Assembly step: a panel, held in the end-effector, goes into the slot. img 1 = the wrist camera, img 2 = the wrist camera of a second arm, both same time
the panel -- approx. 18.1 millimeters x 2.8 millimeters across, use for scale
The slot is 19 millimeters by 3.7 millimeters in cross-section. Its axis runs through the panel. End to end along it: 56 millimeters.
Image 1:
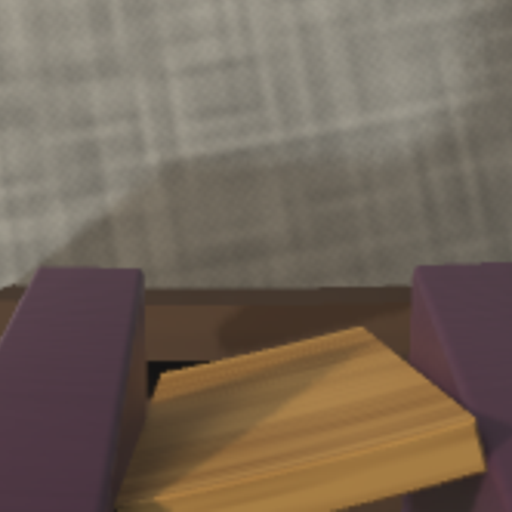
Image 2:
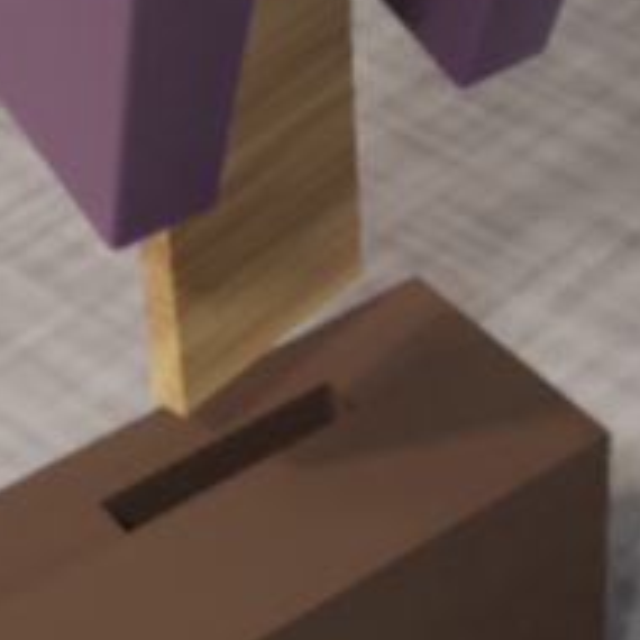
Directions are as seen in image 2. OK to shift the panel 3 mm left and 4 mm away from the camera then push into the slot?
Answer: No. That move goes the wrong way. Twist the panel 13 degrees clockwise, as seen from its rear end. Move the panel 3 mm left and 4 mm towards the camera. Then push it straight in.

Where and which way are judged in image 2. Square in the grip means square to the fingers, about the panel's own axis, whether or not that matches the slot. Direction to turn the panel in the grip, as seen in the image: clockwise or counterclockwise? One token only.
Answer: clockwise
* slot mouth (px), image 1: (216, 380)
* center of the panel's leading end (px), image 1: (265, 365)
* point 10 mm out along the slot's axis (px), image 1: (215, 394)
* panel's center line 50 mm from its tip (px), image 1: (295, 472)
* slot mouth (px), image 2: (231, 454)
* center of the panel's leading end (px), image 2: (260, 337)
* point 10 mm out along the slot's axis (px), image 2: (222, 342)
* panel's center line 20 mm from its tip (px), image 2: (244, 99)
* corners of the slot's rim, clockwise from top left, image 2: (97, 502), (327, 380), (359, 408), (127, 534)
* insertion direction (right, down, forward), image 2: [0.00, 0.85, 0.52]
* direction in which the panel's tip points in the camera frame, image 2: [0.00, 0.85, 0.52]
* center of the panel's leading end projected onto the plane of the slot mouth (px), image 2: (265, 410)
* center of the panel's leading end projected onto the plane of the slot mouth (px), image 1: (263, 357)

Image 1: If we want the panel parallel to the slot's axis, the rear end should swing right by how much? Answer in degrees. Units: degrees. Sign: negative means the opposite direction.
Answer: 0
